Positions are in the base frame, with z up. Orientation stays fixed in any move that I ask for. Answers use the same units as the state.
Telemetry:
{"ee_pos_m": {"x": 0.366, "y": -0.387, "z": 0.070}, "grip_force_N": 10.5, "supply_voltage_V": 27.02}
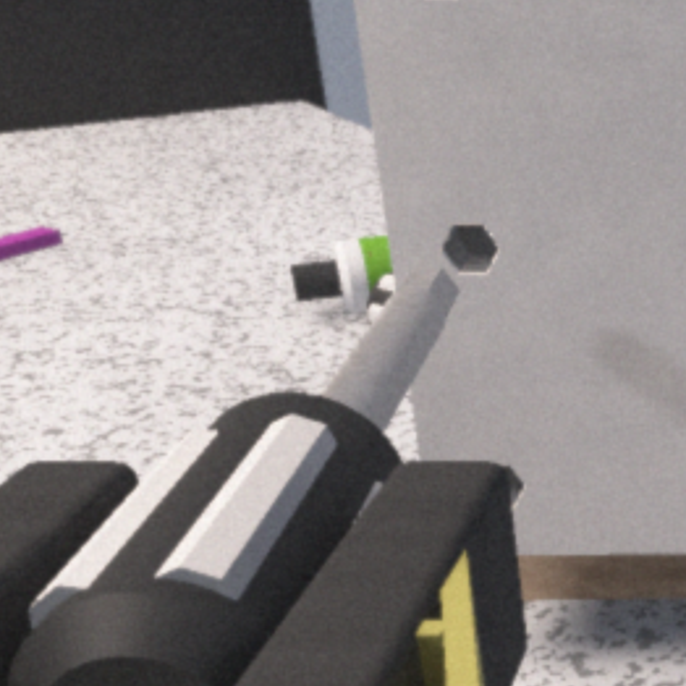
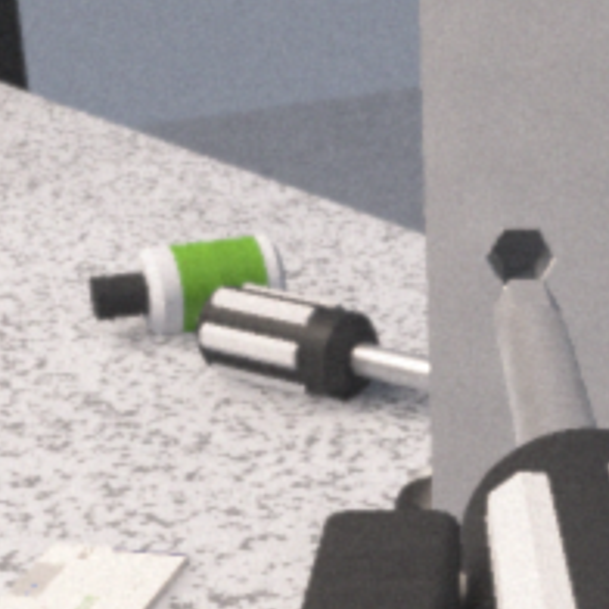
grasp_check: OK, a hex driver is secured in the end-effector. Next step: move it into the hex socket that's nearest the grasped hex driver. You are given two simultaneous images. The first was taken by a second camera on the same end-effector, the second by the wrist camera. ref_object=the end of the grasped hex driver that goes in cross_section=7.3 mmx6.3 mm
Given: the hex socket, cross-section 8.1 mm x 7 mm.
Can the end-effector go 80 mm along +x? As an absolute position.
{"x": 0.446, "y": -0.387, "z": 0.070}
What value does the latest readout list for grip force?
10.5 N
